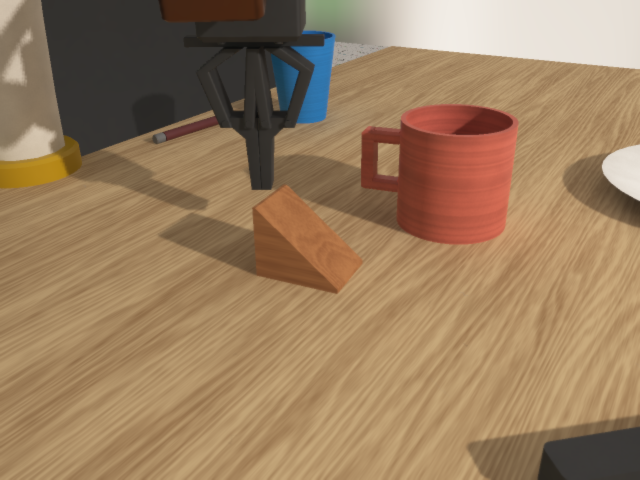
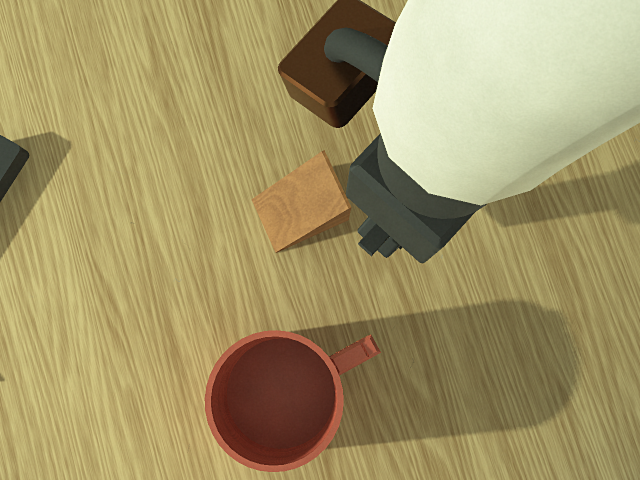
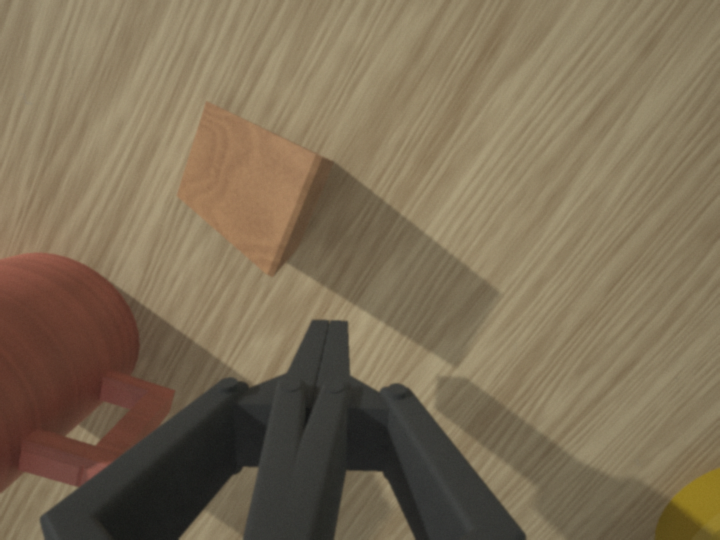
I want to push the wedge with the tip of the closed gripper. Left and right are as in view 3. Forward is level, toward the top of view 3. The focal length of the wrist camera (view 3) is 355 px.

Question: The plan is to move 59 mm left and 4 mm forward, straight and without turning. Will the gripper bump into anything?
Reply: No.
